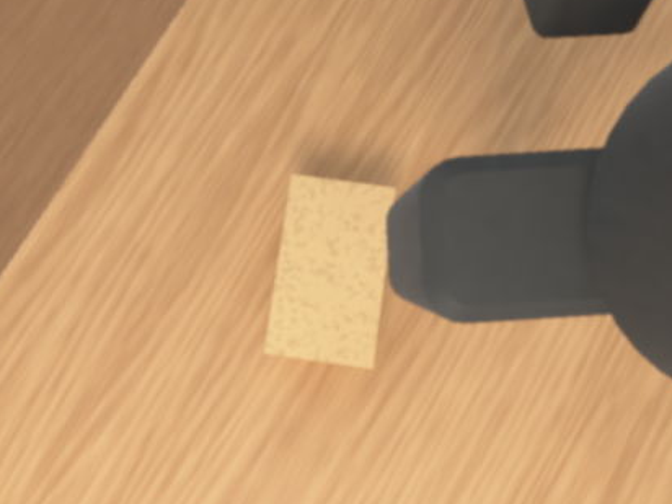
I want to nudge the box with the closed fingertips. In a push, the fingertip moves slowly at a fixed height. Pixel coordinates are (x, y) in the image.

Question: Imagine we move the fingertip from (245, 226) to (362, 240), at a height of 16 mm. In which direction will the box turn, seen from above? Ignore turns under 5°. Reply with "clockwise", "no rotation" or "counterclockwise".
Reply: clockwise
